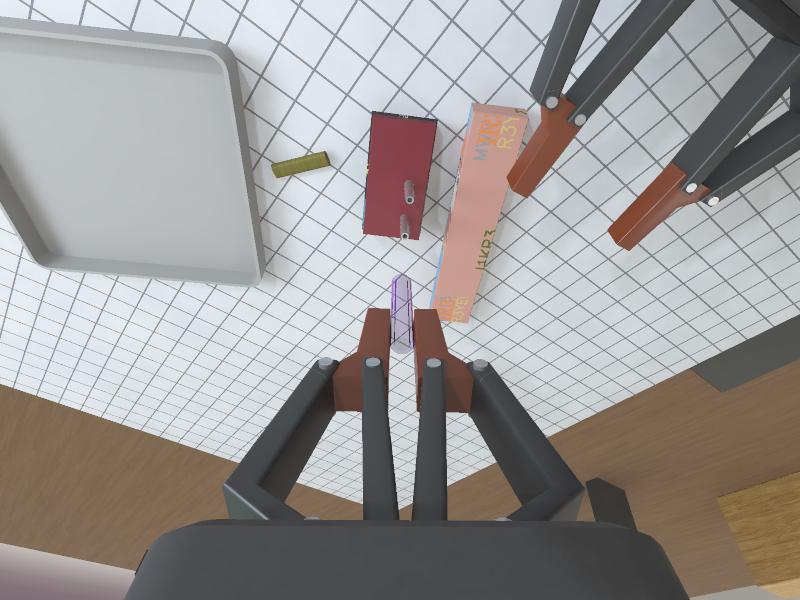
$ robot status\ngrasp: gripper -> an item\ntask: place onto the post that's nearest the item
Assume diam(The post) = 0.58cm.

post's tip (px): (404, 236)
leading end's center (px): (401, 282)
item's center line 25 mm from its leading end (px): (401, 308)
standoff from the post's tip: 58 mm
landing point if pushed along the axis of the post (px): (401, 235)
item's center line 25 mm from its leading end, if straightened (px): (401, 310)
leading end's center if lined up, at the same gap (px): (405, 283)

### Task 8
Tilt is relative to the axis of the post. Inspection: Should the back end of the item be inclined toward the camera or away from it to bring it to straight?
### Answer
The back end should be inclined 2° away from the camera.

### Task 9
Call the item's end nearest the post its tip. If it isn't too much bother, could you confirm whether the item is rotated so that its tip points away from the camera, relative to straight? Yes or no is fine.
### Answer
Yes

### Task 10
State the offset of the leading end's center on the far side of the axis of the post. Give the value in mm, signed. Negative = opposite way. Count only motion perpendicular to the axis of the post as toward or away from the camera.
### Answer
-1

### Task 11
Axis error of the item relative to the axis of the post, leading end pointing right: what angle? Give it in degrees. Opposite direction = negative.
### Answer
0

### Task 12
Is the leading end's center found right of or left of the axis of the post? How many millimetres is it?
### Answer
2 mm left

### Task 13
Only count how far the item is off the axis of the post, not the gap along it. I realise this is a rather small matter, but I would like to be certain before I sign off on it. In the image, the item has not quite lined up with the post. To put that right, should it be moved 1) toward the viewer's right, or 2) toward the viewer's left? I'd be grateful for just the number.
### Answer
1
